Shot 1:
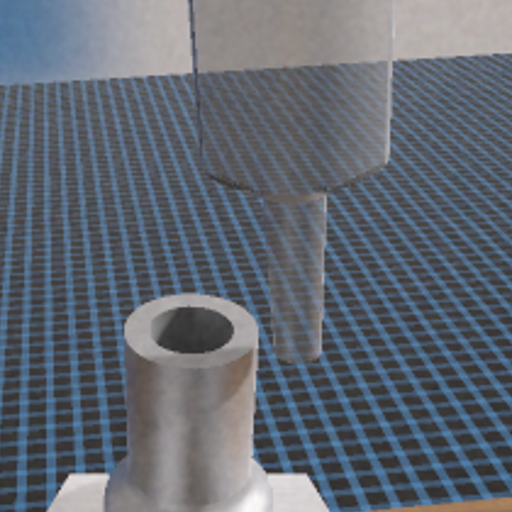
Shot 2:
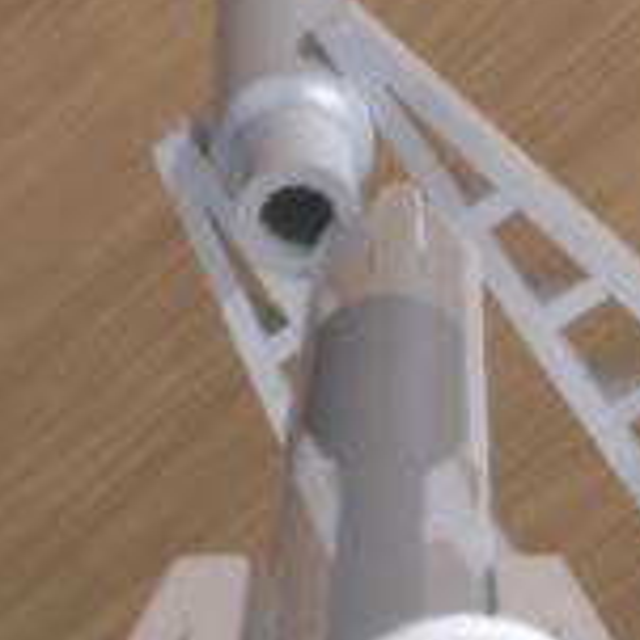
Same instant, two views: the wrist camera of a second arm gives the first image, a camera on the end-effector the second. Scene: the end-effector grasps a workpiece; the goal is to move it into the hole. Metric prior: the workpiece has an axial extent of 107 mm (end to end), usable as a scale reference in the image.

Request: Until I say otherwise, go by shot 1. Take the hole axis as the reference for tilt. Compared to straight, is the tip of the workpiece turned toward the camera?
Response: Yes
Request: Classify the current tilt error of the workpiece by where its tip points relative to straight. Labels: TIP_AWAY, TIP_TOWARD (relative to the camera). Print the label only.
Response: TIP_TOWARD
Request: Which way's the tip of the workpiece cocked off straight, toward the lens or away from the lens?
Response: Toward
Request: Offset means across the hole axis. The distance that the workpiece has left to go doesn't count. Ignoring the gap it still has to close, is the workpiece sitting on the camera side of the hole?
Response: Yes
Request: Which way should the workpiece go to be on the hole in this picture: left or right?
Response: left
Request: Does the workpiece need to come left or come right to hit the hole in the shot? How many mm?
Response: Left, 9.7 mm
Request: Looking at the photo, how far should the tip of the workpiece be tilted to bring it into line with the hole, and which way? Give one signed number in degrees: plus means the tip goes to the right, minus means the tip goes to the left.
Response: -5°
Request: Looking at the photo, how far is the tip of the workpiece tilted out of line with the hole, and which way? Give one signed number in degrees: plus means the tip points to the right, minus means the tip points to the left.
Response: 5°
